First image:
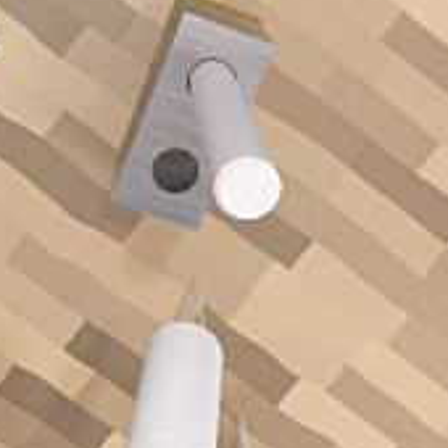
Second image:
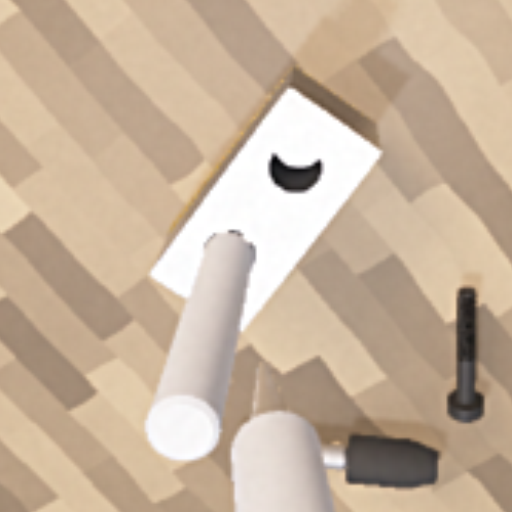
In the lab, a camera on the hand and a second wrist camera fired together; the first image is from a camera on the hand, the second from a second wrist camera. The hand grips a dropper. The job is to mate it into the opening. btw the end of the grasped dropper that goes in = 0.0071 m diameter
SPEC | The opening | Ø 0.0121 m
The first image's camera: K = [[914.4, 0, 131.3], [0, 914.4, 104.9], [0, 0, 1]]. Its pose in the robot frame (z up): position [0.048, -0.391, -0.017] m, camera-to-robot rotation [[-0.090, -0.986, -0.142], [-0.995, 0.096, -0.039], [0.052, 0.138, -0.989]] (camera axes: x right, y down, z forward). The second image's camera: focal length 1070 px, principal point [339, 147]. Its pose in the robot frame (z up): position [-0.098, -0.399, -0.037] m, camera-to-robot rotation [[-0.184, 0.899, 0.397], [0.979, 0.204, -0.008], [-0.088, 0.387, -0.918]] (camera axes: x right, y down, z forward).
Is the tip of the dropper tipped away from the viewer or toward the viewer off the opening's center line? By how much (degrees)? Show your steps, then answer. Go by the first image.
Tip at [194, 280]
30 mm back along its center line: [180, 384]
If it were straight, that would be at [209, 379]
The difference has a component of 2.4 px away from the viewer
At about 6.29 px/mm, that's 2.4 / 6.29 = 0.4 mm
Its back end leans asin(0.4 / 30) = 1° that way, so its tip points toward the viewer
Answer: Toward, 1 degree
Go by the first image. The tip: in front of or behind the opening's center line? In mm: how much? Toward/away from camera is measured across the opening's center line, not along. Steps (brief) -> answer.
The first image: tip at [194, 280], opening at [175, 170]
The second image: tip at [263, 365], opening at [295, 167]
Let g be the gap along the axis, d the offset away from the first image's camera, and s the offset to the right in the first image
s ≈ 0.8 mm
In the first image it looks 19.0 mm out along the axis: 0.35 g + 0.94 d = 19.0
In the second image it looks 29.5 mm out along the axis: 0.3 g - 0.96 d = 29.5
Solving: g = 74.4 mm, d = -7.5 mm
Answer: In front, 7.5 mm
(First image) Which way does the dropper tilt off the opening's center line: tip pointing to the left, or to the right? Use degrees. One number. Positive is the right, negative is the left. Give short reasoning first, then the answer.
Tip at [194, 280]
30 mm back along its center line: [180, 384]
If it were straight, that would be at [209, 379]
The difference has a component of 29.6 px to the left
At about 7.17 px/mm, that's 29.6 / 7.17 = 4.1 mm
Its back end leans asin(4.1 / 30) = 8° that way, so its tip points to the right
Answer: 8
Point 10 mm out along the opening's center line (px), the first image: [177, 185]
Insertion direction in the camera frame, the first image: [0.00, -0.28, 0.96]
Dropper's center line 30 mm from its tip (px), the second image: [281, 483]
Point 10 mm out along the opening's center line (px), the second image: [293, 182]
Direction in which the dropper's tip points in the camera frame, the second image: [-0.14, -0.28, 0.95]
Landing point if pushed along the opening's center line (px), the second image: [287, 200]
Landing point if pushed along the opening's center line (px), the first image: [174, 142]
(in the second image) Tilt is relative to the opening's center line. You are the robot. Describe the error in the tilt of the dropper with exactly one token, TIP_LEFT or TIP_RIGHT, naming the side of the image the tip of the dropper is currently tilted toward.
TIP_LEFT
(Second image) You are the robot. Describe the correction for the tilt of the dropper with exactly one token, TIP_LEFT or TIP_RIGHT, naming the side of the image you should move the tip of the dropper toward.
TIP_RIGHT
